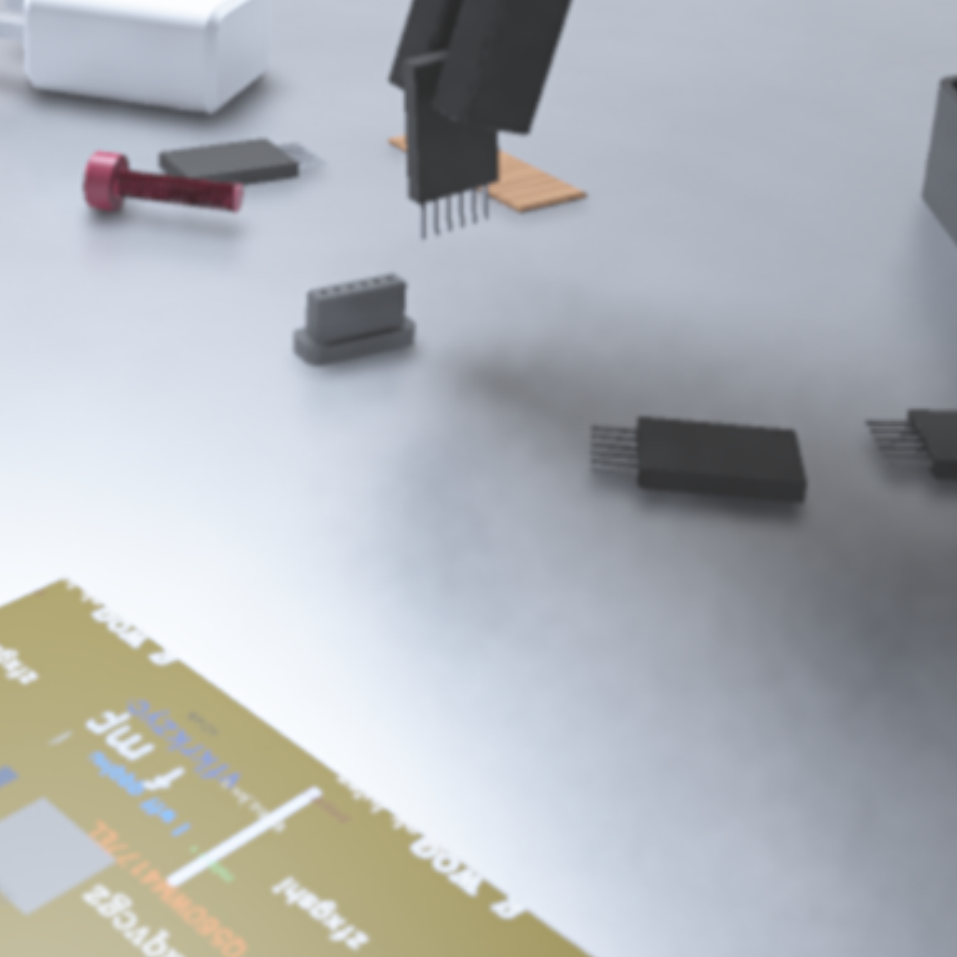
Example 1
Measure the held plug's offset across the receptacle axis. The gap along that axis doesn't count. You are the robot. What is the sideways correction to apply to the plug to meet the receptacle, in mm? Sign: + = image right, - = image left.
-16 mm

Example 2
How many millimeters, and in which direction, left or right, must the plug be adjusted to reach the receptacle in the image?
16 mm, left

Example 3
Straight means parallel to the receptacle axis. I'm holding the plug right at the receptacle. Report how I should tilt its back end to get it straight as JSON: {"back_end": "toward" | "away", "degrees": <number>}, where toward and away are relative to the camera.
{"back_end": "away", "degrees": 4}

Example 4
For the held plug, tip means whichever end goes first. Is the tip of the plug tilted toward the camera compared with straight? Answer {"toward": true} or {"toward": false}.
{"toward": false}

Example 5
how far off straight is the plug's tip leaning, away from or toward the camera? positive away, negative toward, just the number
+4°

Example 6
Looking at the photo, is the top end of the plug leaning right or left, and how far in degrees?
Left, 5°

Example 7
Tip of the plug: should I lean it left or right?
Left.

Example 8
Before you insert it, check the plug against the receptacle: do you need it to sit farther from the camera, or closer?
Closer

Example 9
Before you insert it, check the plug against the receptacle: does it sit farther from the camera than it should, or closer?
Farther
